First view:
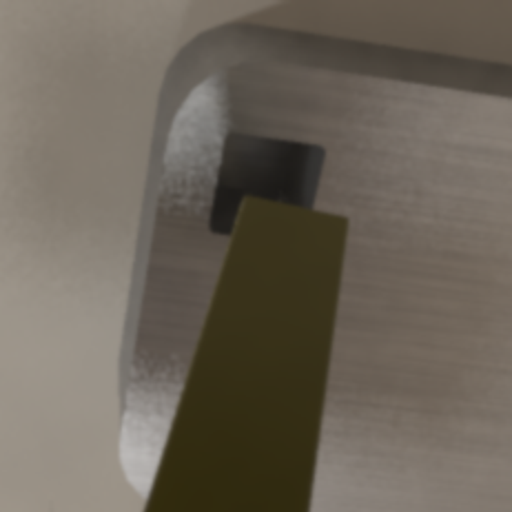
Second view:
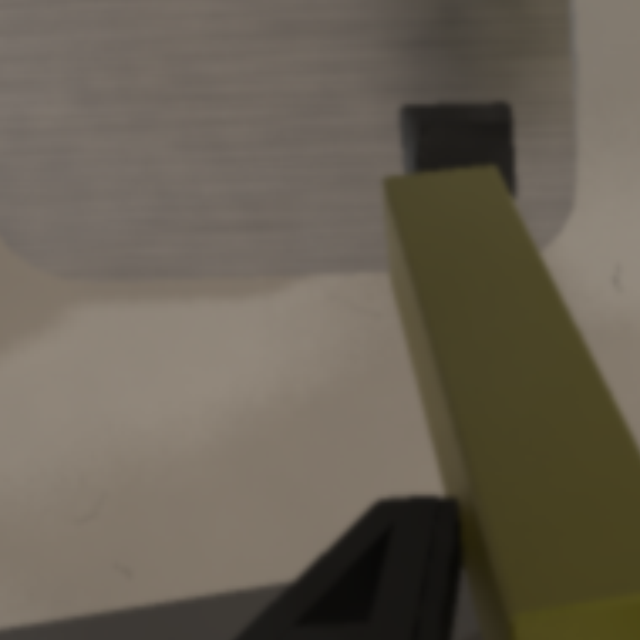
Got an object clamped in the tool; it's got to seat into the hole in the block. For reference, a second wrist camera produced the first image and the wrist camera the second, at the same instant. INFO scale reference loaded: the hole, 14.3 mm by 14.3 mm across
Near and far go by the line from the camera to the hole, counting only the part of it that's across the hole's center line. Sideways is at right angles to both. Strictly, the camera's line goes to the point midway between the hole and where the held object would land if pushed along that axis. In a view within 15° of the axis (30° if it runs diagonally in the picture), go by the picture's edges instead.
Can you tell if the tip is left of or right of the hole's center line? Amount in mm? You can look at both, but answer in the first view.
left, 0.7 mm
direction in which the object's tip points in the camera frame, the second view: [-0.25, -0.28, 0.93]
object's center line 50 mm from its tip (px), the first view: (231, 494)
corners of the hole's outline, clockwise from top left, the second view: (397, 104), (511, 101), (517, 202), (406, 206)
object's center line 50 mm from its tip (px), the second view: (509, 402)
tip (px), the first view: (285, 254)
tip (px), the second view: (443, 224)
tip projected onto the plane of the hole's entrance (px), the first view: (264, 201)
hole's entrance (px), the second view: (458, 154)
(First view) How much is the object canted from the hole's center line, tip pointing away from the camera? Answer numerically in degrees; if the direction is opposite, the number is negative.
-1
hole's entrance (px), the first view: (266, 190)
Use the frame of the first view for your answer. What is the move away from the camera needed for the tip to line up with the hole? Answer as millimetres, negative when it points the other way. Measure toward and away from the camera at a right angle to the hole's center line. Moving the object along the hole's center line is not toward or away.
-1.4
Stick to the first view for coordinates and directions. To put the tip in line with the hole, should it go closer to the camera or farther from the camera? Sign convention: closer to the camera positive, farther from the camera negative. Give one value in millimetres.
+1.4
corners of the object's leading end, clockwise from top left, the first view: (244, 193), (351, 216), (324, 312), (223, 290)
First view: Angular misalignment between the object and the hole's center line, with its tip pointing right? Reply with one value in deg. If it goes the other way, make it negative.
+14
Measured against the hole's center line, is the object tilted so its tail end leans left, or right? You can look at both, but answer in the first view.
left
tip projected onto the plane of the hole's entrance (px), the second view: (456, 143)
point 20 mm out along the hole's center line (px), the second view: (447, 227)
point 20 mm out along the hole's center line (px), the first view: (284, 236)
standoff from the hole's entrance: 22.3 mm
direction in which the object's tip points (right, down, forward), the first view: [0.20, -0.62, 0.76]
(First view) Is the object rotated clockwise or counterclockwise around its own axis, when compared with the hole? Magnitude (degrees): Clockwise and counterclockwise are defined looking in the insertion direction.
0°
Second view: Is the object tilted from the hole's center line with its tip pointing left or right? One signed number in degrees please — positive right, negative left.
-10
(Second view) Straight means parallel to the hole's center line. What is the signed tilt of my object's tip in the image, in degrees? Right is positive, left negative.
-10°
